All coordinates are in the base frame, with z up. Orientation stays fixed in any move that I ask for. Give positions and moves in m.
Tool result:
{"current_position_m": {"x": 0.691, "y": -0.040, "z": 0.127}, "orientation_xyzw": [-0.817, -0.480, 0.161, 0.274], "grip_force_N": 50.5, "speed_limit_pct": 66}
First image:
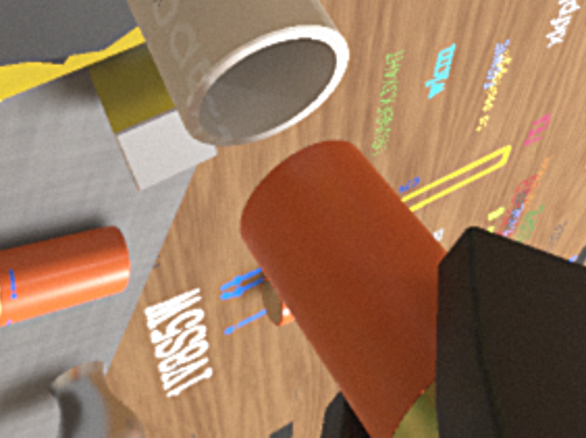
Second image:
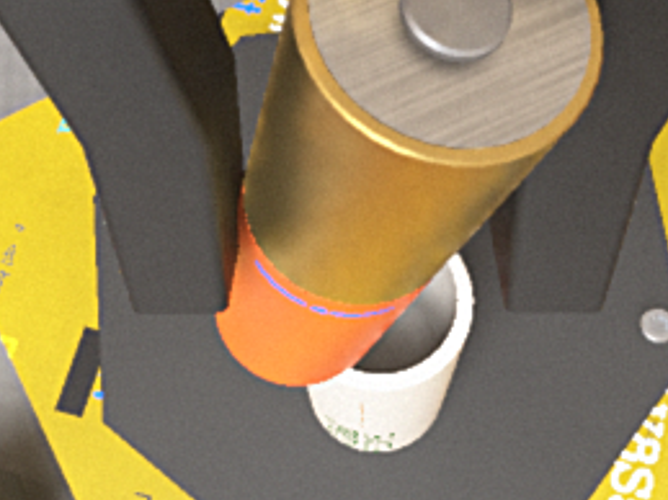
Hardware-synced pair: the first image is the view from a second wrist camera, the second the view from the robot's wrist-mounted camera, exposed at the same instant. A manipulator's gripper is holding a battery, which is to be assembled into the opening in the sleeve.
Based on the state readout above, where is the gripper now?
{"x": 0.691, "y": -0.040, "z": 0.127}

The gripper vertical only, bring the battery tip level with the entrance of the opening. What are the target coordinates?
{"x": 0.691, "y": -0.040, "z": 0.115}
